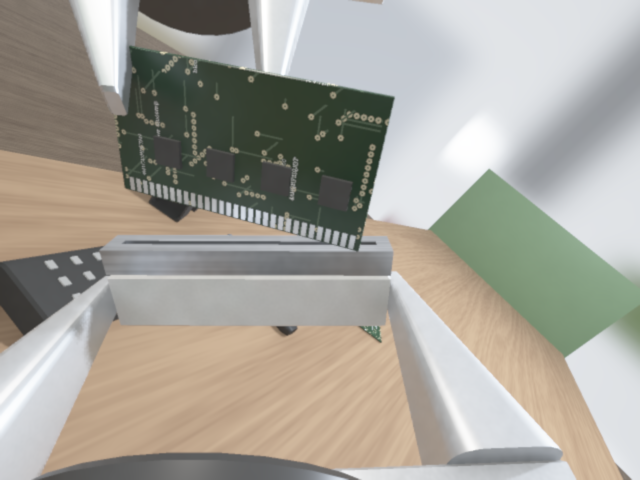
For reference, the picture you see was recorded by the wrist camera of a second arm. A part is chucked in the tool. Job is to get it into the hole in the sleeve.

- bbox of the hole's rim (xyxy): [124, 240, 374, 245]
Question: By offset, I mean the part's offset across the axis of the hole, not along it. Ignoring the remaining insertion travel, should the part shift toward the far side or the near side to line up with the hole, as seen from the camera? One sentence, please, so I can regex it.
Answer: It should shift toward the near side.
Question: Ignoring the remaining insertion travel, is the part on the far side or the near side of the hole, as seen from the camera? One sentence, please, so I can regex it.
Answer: It is on the far side.
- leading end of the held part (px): [235, 217]
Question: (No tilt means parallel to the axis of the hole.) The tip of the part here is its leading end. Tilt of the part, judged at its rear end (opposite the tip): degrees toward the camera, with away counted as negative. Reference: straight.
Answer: 7°
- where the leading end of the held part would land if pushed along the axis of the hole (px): [238, 239]
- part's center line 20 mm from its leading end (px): [237, 139]
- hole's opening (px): [250, 242]
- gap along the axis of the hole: 6.2 mm
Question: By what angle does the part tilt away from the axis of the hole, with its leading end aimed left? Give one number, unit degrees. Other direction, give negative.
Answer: 6
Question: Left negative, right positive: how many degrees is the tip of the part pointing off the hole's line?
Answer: -6°
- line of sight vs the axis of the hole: 64 degrees
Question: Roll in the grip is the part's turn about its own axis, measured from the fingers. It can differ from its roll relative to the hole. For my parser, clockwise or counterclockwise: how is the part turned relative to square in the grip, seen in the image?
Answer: clockwise
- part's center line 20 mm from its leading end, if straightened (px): [228, 136]
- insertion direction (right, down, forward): [-0.01, 0.90, 0.43]
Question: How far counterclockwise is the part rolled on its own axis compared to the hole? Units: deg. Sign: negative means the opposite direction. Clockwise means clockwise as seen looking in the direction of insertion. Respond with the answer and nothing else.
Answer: -16
